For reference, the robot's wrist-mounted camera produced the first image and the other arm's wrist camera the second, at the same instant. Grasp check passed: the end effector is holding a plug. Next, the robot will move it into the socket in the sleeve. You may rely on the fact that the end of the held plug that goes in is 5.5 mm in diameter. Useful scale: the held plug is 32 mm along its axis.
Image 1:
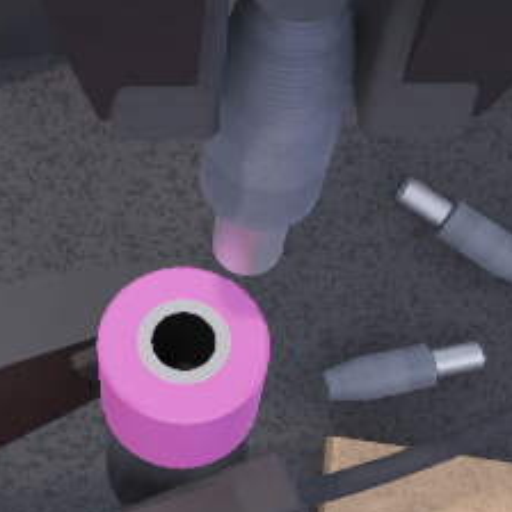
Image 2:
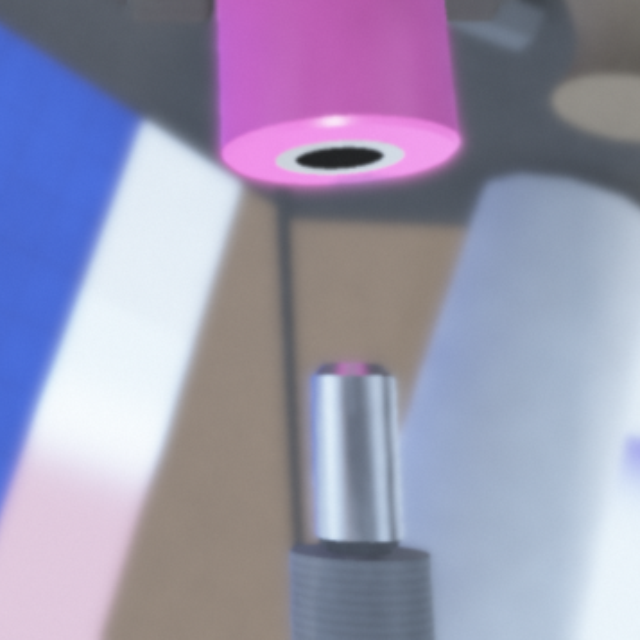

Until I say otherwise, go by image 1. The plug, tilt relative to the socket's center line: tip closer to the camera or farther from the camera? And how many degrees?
Farther, 1°
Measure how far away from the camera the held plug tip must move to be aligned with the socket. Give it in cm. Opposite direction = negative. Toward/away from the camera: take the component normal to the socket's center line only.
-0.3
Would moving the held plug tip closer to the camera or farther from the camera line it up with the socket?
Closer
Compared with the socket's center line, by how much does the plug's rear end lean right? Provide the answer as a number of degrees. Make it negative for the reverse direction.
1
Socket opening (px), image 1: (183, 341)
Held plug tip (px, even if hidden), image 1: (246, 249)
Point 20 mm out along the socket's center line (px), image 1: (192, 226)
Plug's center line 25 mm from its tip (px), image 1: (284, 58)
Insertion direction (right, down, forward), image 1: [0.00, 0.47, 0.88]
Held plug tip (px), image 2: (351, 363)
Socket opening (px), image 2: (339, 157)
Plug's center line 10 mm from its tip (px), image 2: (358, 533)
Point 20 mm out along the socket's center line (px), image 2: (363, 496)
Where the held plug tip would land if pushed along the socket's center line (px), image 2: (338, 177)
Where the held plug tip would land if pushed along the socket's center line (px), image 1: (235, 317)
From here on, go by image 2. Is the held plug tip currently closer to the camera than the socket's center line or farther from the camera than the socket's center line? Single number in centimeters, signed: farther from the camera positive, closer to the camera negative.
0.5
